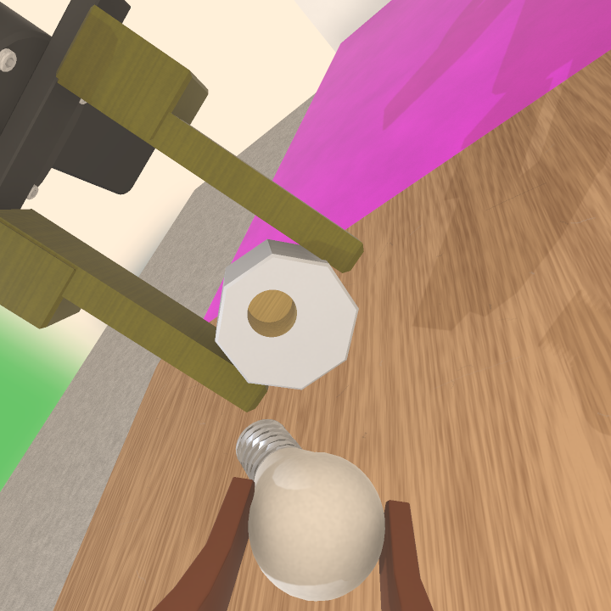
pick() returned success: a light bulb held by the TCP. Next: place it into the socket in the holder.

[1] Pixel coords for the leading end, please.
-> (261, 442)

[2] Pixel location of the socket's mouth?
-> (272, 313)

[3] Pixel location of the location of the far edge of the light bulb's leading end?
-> (263, 465)

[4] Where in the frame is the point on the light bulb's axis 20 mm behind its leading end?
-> (301, 500)

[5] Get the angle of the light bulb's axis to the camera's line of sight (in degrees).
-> 39°

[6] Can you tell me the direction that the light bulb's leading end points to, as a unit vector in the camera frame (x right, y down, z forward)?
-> [-0.43, -0.29, 0.85]

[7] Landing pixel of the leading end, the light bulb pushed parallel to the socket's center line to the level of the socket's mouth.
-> (256, 386)

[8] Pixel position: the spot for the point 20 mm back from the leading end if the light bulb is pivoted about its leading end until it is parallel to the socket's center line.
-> (266, 504)

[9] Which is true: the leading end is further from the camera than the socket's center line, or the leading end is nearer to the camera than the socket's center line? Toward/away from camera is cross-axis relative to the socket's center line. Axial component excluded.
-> further

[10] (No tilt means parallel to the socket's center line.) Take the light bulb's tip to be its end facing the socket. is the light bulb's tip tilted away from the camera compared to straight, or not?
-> no

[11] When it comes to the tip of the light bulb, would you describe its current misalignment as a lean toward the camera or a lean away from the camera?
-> Toward

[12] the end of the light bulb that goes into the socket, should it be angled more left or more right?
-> right

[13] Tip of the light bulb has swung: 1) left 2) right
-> 1
